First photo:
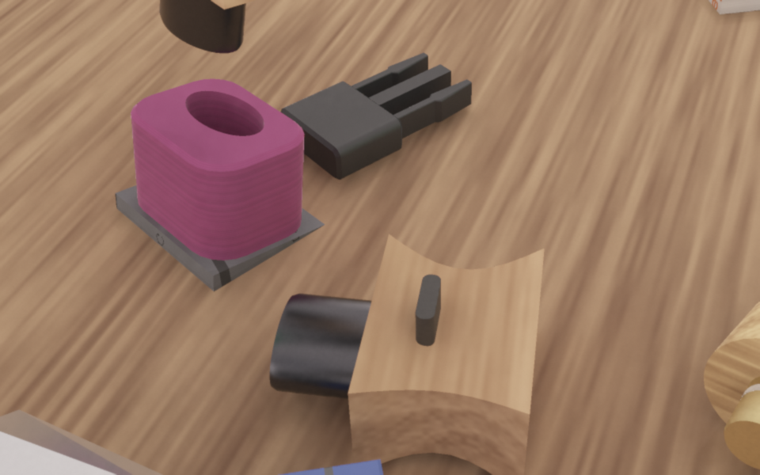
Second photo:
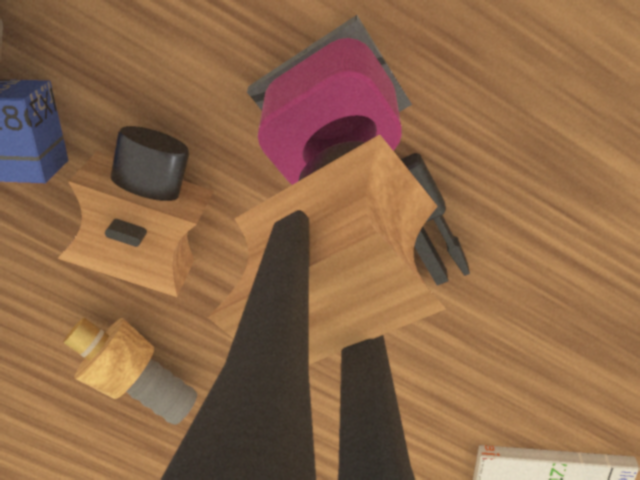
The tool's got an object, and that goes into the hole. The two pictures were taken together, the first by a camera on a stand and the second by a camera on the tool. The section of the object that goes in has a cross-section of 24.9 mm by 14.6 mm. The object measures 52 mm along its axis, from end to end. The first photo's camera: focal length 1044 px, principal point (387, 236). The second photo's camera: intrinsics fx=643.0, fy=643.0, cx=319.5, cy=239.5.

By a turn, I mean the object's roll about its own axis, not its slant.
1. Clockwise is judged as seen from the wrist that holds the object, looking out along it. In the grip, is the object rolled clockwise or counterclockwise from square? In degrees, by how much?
counterclockwise, 3 degrees
